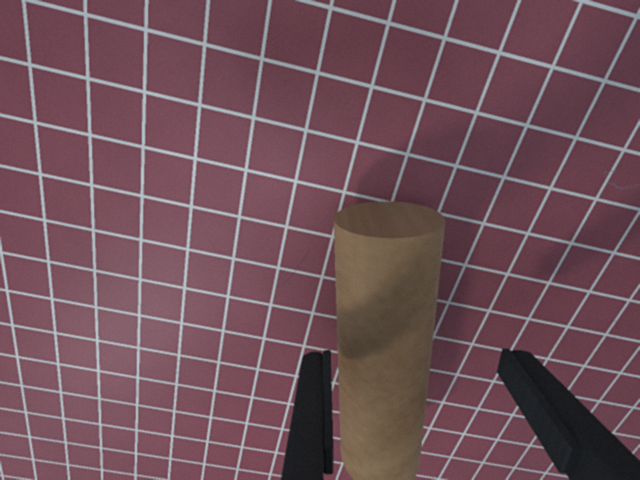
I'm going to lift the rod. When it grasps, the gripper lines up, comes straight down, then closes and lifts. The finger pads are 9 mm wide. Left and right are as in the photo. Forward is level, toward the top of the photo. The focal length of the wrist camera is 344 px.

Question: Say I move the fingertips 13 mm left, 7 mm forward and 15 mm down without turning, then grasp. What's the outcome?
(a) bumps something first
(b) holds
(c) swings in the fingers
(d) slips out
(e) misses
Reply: b

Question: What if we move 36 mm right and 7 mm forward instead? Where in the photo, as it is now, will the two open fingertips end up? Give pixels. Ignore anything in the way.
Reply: [455, 342] and [629, 341]

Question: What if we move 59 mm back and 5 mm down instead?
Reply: [328, 474] and [459, 473]
